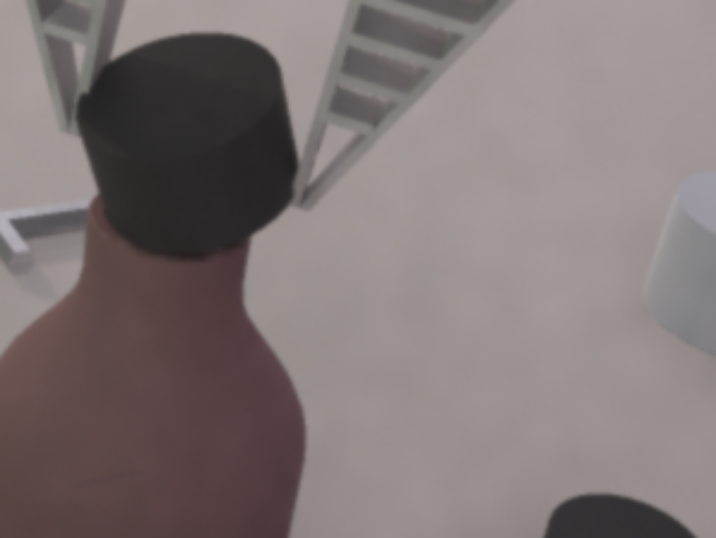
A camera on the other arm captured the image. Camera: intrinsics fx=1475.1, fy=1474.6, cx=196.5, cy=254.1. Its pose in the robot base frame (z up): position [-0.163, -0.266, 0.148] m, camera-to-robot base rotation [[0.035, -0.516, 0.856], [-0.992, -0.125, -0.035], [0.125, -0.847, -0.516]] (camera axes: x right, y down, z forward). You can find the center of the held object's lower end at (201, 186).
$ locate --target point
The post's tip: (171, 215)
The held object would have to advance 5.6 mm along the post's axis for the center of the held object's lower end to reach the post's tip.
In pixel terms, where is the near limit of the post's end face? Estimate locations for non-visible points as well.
(164, 256)
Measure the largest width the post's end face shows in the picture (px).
159
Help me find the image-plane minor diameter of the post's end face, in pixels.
79
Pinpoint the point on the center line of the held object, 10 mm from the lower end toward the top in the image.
(188, 135)
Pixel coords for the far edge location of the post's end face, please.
(177, 178)
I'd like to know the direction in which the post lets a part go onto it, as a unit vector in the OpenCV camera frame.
[-0.13, 0.85, 0.52]
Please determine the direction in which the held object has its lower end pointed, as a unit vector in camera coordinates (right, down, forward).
[0.20, 0.73, 0.65]
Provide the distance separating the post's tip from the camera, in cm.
22.7 cm
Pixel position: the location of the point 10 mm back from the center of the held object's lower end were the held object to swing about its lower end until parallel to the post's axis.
(210, 128)
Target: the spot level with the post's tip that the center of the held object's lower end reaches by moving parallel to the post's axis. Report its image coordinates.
(197, 218)
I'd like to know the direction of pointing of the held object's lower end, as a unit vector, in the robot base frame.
[0.19, -0.31, -0.93]
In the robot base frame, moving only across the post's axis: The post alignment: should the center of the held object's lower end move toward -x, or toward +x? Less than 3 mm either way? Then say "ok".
ok
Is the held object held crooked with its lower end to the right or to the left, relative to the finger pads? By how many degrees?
21° right
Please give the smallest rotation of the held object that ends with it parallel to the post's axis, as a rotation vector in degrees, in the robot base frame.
[18, 11, 0]
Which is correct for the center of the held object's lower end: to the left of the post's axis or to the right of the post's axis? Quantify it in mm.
4.0 mm right
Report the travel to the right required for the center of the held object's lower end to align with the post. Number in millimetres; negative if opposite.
-4.0
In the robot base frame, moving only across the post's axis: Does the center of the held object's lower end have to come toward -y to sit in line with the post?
no
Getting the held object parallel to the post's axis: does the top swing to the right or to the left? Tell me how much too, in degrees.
18° right
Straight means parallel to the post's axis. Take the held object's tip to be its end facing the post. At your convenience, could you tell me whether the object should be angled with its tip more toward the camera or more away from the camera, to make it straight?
Toward
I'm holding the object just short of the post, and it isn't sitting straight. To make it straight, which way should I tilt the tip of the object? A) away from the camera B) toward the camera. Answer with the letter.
B
